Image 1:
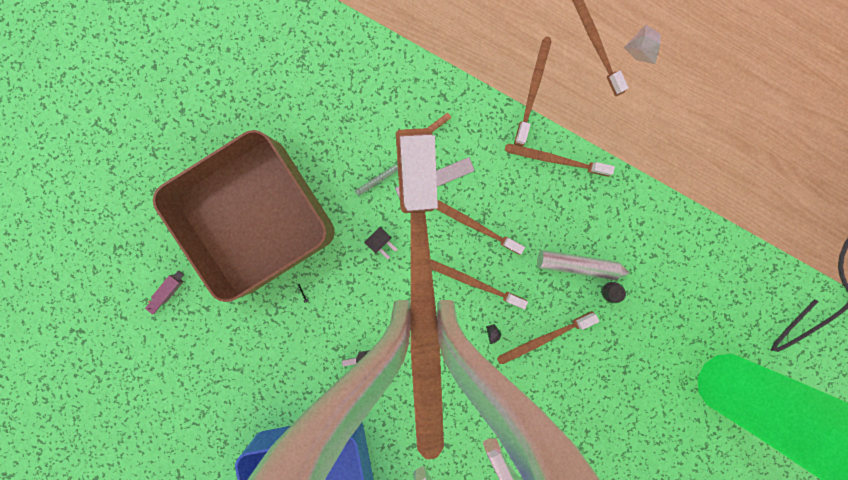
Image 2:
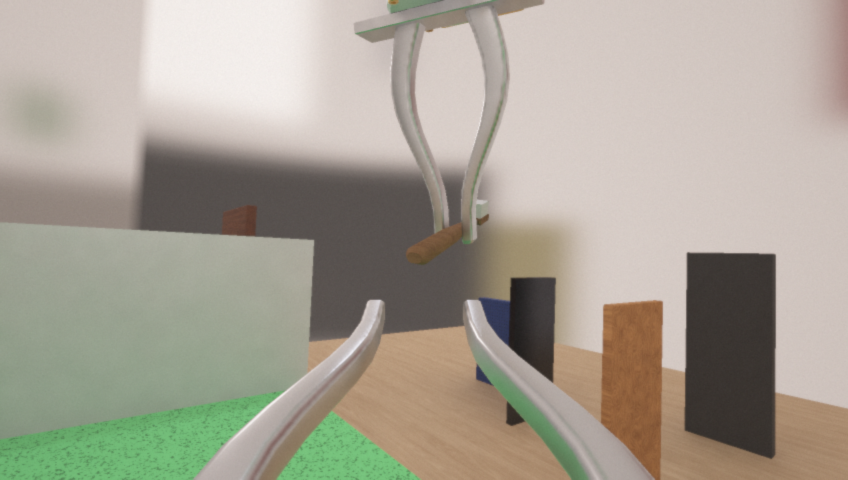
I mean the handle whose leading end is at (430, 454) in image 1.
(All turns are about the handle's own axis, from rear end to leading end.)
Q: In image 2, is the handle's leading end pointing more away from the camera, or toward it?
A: Toward

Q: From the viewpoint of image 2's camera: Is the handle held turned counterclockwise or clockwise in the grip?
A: Clockwise

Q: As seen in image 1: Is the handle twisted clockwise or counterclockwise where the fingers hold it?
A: Counterclockwise

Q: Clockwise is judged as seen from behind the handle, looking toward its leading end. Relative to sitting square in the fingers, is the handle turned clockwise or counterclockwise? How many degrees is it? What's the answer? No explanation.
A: 8.9° counterclockwise

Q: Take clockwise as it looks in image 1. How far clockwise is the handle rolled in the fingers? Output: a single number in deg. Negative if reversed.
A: -8.9
